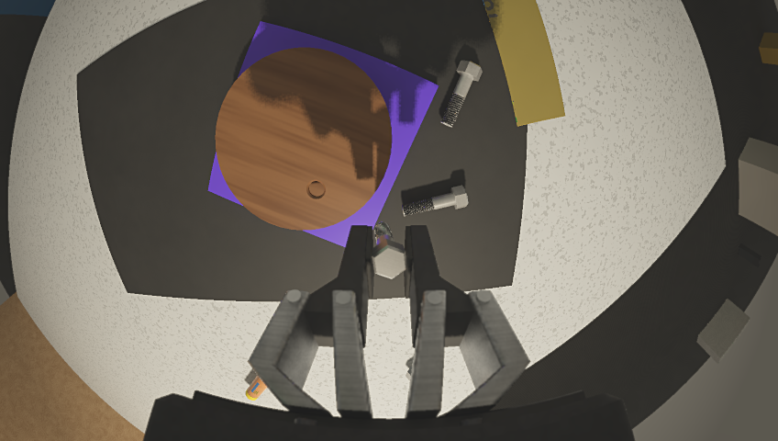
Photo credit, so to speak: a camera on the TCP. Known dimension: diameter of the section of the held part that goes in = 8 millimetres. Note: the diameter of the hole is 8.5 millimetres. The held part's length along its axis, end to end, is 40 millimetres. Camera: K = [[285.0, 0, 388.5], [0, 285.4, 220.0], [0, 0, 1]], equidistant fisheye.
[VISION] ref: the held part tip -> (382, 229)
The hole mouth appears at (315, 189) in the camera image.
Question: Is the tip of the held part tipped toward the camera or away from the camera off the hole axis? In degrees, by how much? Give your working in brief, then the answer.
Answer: Tip at (382, 229)
30 mm back along its center line: (387, 252)
If it were straight, that would be at (382, 257)
The difference has a component of 6.1 px toward the camera
At about 2.21 px/mm, that's 6.1 / 2.21 = 2.8 mm
Its rear end leans asin(2.8 / 30) = 5° that way, so its tip points away from the camera
Final answer: away, 5°
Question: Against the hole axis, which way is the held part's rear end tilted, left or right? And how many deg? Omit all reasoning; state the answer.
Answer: right, 2°
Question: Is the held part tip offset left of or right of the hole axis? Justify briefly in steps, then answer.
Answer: Tip at (382, 229), hole at (315, 189)
Gap along the axis ≈ 8.0 mm
Pushed straight in, it lands at (382, 223)
Its miss has a component of 73.8 px right
Scale that way ≈ 1.92 px/mm
Offset = 73.8 / 1.92 = 38.4 mm
Final answer: right
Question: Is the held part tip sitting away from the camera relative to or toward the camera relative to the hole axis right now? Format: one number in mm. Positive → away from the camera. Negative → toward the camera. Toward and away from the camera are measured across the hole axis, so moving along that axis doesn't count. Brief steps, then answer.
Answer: Tip at (382, 229), hole at (315, 189)
Gap along the axis ≈ 8.0 mm
Pushed straight in, it lands at (382, 223)
Its miss has a component of 11.7 px away from the camera
Scale that way ≈ 1.82 px/mm
Offset = 11.7 / 1.82 = 6.4 mm
Final answer: 6.4
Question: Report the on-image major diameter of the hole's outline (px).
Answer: 16 px
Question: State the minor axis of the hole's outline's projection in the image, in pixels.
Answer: 15 px
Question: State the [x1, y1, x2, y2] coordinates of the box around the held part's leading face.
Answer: [374, 221, 389, 236]
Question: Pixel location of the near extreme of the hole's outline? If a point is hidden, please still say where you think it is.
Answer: (318, 181)
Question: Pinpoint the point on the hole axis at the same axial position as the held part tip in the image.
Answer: (312, 193)
